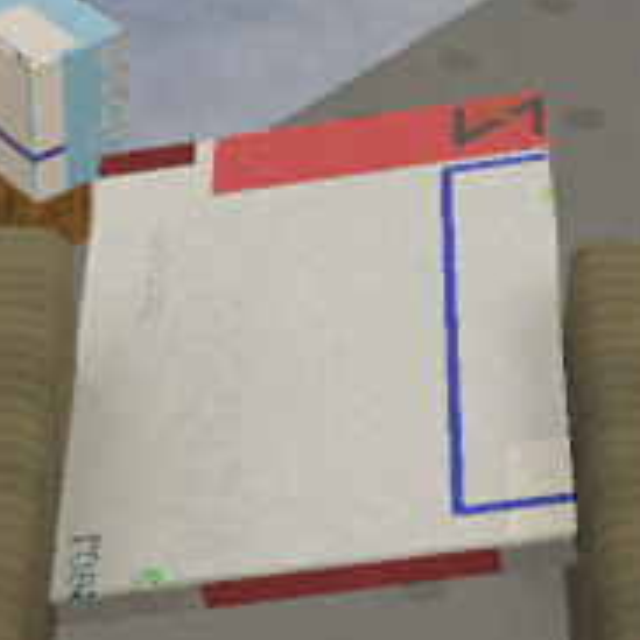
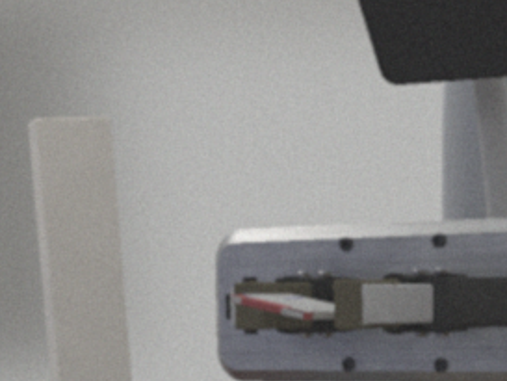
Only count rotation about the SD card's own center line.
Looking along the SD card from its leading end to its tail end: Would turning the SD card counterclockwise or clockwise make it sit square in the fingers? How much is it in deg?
Counterclockwise, 12°
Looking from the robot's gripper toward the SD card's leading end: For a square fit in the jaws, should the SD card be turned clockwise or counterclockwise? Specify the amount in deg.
Clockwise, 12°
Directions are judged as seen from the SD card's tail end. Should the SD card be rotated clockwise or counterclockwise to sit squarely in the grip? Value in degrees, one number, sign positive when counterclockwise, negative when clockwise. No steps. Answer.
-12
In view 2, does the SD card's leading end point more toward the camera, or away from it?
Toward
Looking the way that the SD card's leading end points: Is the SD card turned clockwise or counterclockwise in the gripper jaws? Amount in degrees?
Counterclockwise, 12°
